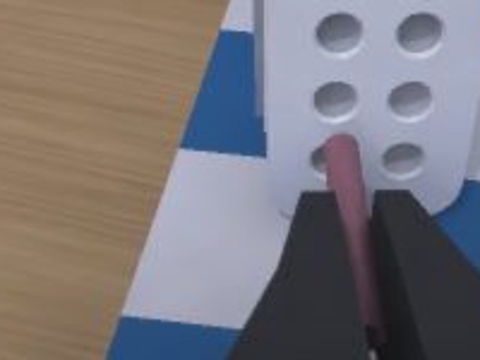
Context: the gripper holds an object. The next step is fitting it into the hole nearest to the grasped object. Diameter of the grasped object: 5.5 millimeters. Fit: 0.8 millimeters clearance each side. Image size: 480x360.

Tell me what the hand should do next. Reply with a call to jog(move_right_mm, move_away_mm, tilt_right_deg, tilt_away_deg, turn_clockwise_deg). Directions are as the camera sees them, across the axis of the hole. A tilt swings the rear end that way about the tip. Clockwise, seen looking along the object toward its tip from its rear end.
jog(0.0, 0.0, 0, 0, 0)
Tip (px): [340, 147]
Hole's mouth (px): [335, 102]
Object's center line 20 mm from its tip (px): [352, 237]
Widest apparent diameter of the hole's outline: 43 px
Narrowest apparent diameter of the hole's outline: 35 px
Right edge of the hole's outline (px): [356, 99]
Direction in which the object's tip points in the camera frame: [-0.06, -0.72, 0.69]
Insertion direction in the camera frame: [-0.06, -0.72, 0.69]
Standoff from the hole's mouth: 11.5 mm
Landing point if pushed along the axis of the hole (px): [335, 102]
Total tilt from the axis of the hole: 0°
